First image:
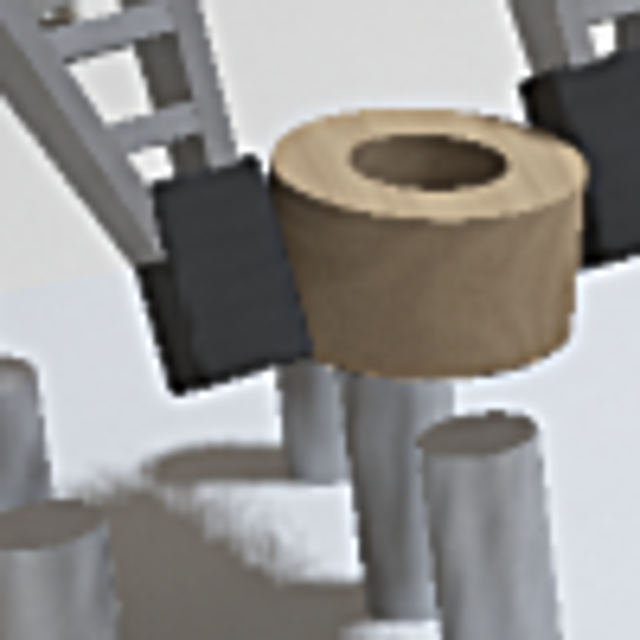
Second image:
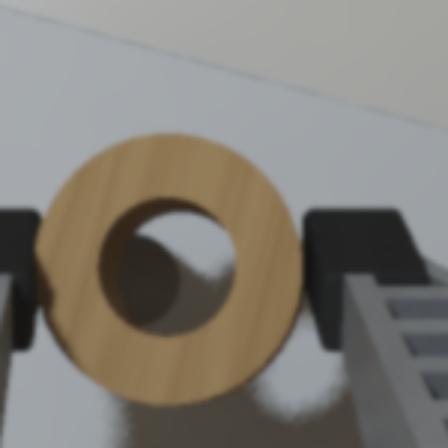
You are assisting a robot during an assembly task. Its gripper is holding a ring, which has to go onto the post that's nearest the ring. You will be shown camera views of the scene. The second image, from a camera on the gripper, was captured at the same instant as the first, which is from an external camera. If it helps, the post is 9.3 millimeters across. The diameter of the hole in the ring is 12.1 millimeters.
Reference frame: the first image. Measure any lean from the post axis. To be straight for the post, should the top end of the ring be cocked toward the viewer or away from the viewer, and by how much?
Away from the viewer, 2°
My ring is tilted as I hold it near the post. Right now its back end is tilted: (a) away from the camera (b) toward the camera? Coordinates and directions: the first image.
b
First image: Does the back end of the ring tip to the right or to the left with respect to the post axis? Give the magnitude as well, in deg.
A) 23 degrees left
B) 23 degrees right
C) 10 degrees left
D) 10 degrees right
D
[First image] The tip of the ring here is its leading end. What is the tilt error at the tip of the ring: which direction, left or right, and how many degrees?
Left, 10°
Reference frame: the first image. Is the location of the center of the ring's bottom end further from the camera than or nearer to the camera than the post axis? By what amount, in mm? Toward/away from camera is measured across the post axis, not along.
nearer, 2.6 mm
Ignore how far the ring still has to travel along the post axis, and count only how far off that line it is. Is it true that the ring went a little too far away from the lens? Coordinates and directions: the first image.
No
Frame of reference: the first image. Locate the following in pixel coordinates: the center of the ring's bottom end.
(417, 321)
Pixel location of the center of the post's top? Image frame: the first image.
(478, 434)
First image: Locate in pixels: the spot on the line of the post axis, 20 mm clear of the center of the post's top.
(449, 190)
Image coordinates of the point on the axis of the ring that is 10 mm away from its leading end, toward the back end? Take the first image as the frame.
(426, 198)
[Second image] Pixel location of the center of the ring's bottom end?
(181, 276)
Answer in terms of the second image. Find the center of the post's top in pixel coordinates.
(134, 280)
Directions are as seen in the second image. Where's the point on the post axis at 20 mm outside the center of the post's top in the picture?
(136, 290)
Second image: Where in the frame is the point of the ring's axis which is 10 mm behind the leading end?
(169, 268)
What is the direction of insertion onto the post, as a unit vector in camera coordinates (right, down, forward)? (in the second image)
[0.00, 0.11, 0.99]
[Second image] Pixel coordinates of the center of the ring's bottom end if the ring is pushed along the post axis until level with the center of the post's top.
(177, 272)
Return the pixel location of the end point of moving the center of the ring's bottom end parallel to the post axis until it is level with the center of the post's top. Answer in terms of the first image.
(433, 453)
